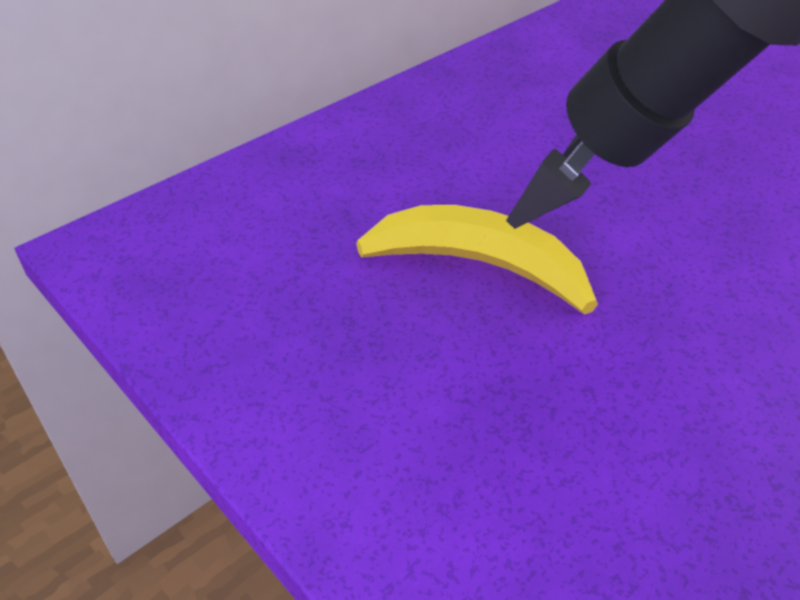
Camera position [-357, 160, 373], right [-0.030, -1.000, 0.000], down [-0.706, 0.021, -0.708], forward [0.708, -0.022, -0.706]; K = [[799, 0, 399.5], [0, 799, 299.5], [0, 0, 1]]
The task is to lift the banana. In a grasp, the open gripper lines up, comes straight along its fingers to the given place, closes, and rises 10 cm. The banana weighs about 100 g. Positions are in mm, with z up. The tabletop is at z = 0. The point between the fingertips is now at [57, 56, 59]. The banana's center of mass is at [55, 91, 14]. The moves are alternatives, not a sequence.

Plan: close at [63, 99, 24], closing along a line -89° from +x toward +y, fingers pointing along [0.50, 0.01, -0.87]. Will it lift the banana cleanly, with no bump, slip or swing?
No

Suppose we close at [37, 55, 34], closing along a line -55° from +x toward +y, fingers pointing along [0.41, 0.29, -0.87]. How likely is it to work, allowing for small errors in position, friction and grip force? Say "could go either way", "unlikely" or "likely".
unlikely
